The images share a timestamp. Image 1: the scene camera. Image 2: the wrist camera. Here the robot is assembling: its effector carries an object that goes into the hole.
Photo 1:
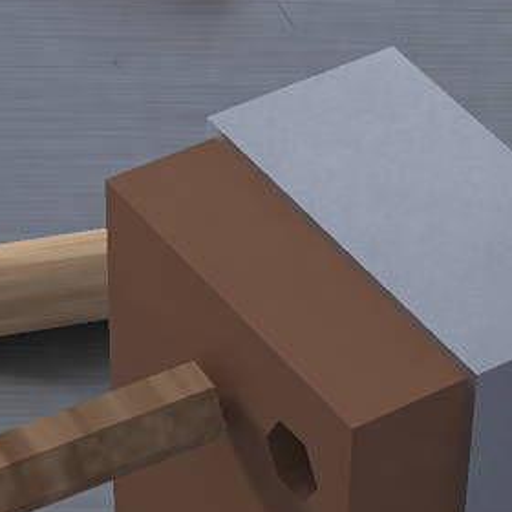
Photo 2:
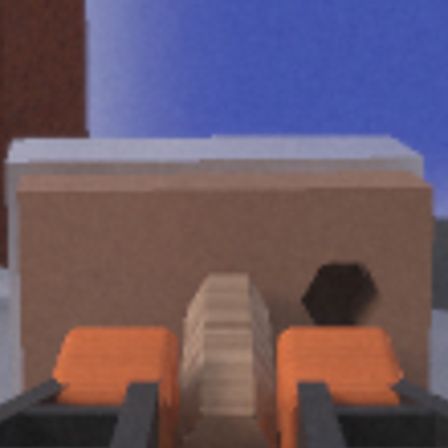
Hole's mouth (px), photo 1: (291, 461)
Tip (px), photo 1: (207, 399)
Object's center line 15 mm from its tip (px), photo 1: (73, 450)
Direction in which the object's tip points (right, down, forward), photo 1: [0.86, -0.36, 0.37]
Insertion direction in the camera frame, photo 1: [0.81, -0.38, 0.45]
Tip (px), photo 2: (227, 309)
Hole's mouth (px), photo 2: (342, 299)
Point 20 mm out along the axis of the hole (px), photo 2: (373, 339)
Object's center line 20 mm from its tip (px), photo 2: (227, 358)
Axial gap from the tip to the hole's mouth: 1.8 mm
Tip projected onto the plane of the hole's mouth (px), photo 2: (226, 306)
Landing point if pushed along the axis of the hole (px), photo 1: (222, 393)
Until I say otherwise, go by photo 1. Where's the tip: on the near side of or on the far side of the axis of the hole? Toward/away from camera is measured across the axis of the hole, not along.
Far side
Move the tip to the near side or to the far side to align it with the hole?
Near side
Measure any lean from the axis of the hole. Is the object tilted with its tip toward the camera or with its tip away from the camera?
It's tilted 5° with its tip toward the camera.
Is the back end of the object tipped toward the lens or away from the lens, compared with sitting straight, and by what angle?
Away from the lens, 5°
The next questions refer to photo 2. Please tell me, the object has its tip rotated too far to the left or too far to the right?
Too far to the right.
